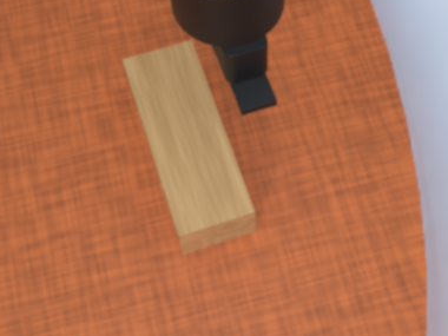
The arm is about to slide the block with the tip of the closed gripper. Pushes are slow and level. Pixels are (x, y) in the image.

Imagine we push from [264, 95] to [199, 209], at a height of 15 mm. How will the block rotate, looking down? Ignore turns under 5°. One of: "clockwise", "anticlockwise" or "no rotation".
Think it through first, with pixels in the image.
In the image, it goes mostly down.
The center of mass is at [187, 143].
The push's line passes right of the center of mass.
Pushing down, right of the center of mass, turns it clockwise.
Answer: clockwise
